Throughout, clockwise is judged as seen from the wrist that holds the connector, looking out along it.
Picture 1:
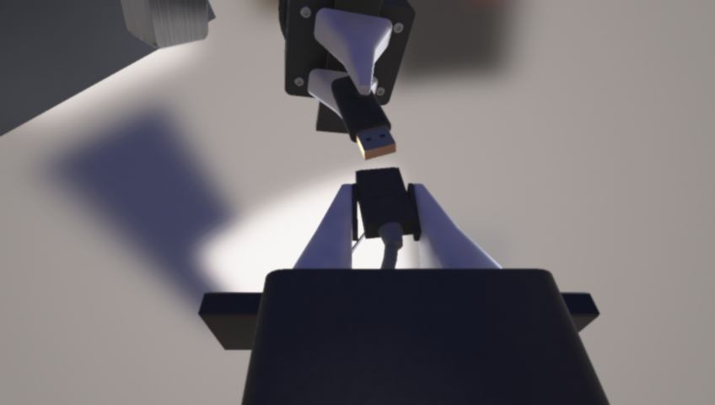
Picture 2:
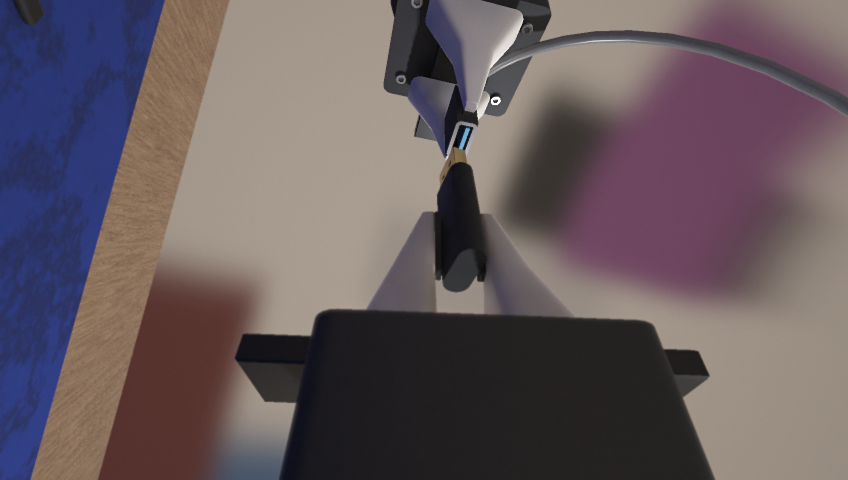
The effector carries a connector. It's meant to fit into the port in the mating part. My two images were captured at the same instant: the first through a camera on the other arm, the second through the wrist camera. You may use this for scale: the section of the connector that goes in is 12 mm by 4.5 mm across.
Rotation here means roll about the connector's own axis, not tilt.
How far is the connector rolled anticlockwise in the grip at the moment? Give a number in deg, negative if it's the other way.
-19

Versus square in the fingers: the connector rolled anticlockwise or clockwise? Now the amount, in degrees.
19° clockwise
